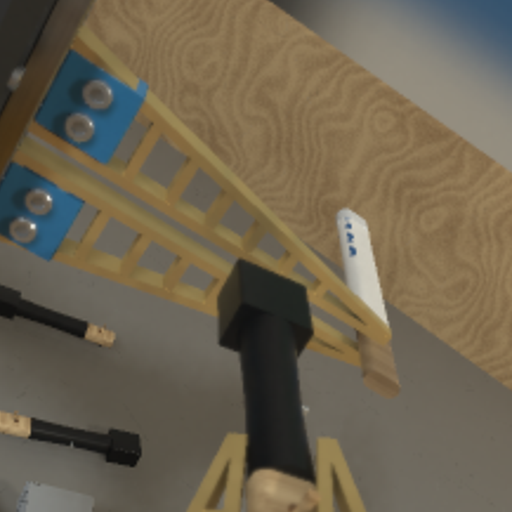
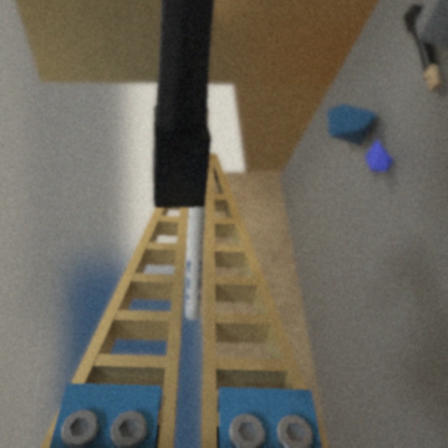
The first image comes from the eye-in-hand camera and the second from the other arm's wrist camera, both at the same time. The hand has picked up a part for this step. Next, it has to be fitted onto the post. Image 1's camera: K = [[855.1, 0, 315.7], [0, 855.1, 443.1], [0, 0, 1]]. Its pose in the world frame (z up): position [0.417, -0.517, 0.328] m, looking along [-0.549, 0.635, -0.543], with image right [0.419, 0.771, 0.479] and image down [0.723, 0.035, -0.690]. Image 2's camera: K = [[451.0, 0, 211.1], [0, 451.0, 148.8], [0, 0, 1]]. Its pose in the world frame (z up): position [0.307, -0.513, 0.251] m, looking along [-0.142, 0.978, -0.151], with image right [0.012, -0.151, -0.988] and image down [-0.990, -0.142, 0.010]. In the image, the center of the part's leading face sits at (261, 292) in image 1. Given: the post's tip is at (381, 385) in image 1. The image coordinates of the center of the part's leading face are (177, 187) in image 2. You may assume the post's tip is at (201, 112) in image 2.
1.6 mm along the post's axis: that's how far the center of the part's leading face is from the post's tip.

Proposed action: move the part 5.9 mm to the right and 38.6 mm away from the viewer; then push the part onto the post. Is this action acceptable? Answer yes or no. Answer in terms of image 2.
No. Swing the part's tail end 2 deg to the left and 6 deg toward the viewer, pivoting on its leading end. Twist it 7 deg clockwise, as seen from its tail end. Then make that move, and slide it straight on.

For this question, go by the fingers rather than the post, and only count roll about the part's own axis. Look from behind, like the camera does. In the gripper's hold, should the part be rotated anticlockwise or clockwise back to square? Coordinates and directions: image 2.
It should be rotated anticlockwise by 26 degrees.

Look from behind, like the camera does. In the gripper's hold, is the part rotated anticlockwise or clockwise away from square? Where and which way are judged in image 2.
It's rotated clockwise by 26 degrees.

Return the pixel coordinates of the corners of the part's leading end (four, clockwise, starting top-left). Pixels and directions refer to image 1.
(238, 256), (307, 285), (283, 325), (215, 298)

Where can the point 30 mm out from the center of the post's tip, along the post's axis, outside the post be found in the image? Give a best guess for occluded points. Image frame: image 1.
(396, 462)

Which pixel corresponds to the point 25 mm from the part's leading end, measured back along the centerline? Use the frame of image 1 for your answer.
(268, 359)

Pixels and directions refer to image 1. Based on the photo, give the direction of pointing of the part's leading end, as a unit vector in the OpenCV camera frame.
[-0.10, -0.67, 0.73]

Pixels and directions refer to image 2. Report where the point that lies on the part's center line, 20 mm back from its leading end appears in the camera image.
(181, 111)

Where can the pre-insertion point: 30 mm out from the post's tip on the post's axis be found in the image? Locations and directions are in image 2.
(204, 18)

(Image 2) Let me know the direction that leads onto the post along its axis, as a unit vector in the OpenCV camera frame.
[-0.05, 0.82, 0.57]

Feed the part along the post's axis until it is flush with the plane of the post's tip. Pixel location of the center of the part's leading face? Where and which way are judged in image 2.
(177, 192)

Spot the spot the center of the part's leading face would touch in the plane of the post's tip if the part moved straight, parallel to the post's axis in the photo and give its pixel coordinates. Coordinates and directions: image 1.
(261, 288)

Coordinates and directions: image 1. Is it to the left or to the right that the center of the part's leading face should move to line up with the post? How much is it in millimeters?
25.8 mm right

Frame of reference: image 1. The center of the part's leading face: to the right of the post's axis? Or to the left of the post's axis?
left

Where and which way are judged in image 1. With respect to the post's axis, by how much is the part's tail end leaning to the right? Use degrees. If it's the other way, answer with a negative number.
+3

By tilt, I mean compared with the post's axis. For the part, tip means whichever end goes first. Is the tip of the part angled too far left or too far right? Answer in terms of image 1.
Too far left
